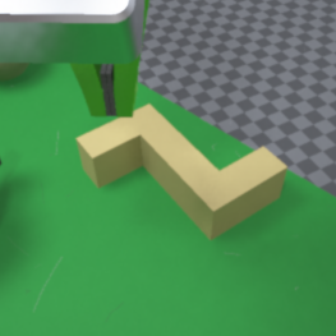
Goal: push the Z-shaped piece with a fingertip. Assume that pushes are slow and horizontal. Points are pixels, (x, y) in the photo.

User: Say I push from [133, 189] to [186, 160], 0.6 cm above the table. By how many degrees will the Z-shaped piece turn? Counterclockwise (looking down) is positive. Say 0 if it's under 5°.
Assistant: -31
